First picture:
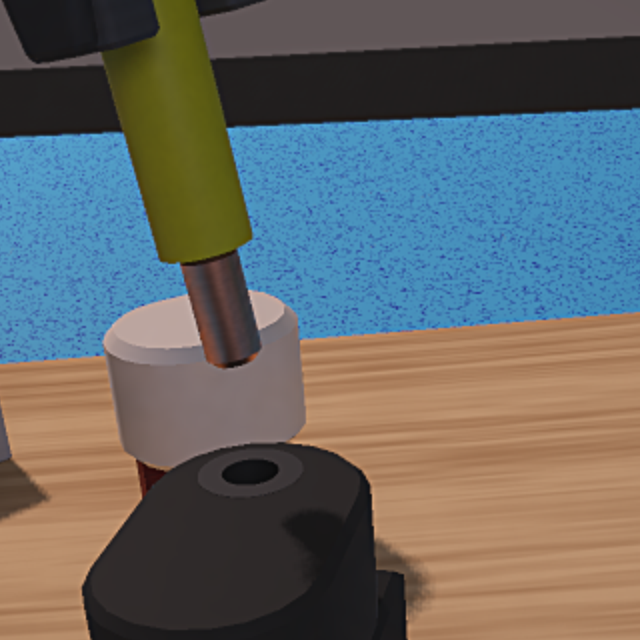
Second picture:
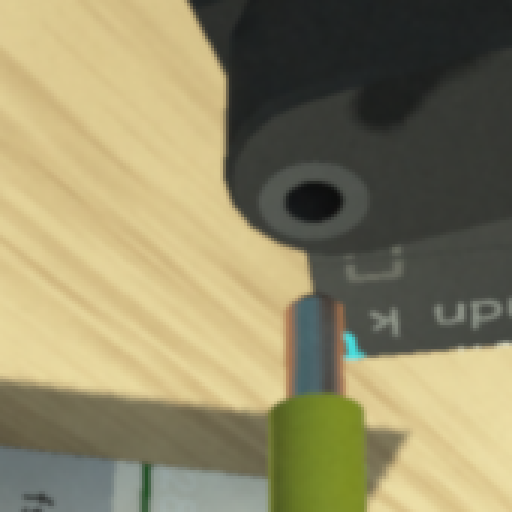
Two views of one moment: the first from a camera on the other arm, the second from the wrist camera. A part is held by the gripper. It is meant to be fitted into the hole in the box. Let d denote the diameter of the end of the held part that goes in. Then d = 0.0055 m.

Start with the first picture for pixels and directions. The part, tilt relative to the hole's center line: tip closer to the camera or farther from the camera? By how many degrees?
Closer, 5°
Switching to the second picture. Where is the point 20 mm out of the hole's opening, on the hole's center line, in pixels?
(314, 376)
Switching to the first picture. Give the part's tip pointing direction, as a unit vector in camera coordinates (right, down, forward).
[0.22, 0.87, 0.45]
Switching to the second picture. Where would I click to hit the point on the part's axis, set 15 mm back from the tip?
(317, 455)
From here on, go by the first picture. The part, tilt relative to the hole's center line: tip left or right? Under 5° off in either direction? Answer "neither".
Right
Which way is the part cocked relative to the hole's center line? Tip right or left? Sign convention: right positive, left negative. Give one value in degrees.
8
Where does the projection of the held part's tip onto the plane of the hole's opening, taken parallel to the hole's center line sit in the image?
(249, 472)
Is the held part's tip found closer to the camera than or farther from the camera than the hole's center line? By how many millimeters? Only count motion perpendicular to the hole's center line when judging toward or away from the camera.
Farther, 0.1 mm
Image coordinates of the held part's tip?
(236, 360)
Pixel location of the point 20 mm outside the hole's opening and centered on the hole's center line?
(227, 278)
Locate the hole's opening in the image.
(250, 472)
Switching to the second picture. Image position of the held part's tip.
(314, 303)
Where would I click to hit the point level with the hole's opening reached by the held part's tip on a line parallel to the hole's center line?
(314, 202)
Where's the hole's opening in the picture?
(314, 201)
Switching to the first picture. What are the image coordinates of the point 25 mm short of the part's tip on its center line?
(164, 89)
